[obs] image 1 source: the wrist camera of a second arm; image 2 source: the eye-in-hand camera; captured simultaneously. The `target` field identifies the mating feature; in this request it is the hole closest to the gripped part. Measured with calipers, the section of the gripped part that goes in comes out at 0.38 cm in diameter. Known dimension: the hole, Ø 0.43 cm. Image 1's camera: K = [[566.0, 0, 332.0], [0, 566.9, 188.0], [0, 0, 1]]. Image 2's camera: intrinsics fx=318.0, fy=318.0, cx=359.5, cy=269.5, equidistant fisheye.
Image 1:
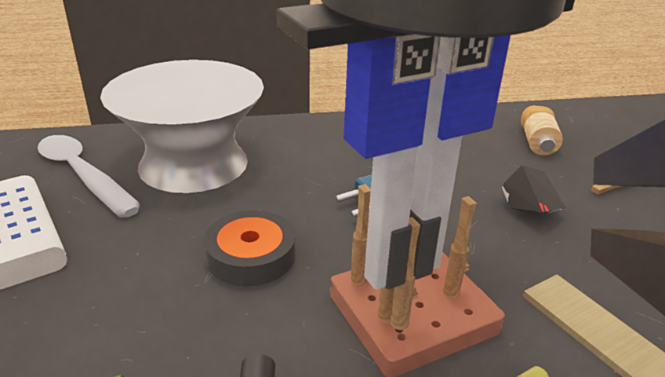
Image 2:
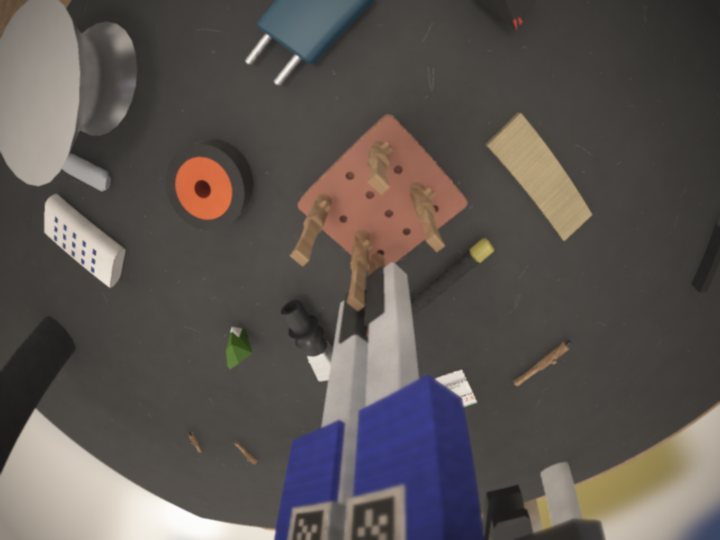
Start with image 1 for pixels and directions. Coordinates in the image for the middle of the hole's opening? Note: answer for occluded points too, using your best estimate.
(401, 337)

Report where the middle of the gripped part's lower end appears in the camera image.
(399, 329)

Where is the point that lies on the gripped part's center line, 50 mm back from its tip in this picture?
(409, 245)

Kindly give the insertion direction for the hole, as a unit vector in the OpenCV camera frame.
[-0.03, 0.84, 0.55]

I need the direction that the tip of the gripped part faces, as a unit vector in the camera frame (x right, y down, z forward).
[-0.02, 0.84, 0.55]

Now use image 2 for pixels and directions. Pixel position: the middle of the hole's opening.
(380, 253)

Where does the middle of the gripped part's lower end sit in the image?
(377, 256)

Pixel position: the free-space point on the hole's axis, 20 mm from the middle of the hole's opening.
(380, 273)

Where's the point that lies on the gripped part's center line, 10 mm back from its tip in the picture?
(377, 265)

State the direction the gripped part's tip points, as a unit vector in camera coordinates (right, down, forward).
[0.06, -0.54, 0.84]

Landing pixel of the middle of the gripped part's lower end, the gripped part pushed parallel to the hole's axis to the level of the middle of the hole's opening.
(377, 252)

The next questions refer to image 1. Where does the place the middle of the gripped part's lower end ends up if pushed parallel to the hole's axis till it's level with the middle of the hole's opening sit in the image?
(398, 335)
